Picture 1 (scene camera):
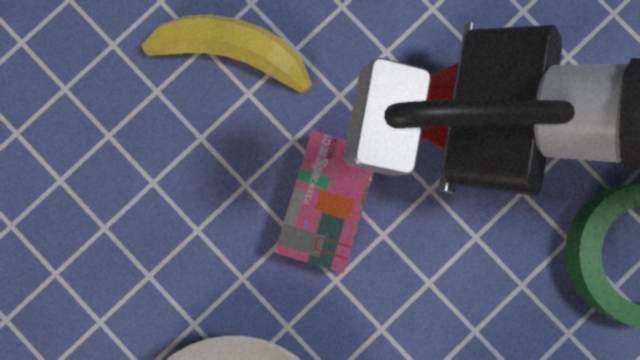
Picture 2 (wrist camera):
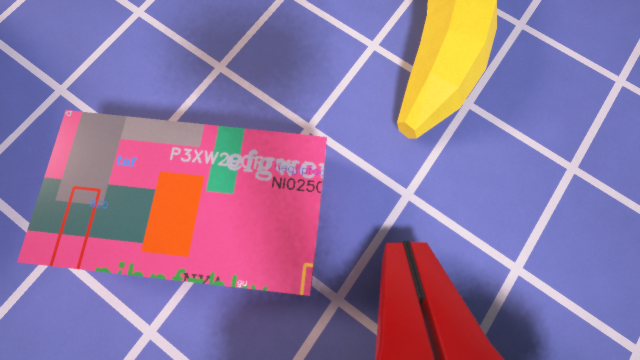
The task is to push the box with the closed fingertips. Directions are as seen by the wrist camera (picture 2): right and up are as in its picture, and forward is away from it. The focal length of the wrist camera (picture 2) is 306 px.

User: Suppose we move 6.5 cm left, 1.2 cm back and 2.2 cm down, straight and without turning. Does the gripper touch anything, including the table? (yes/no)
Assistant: yes
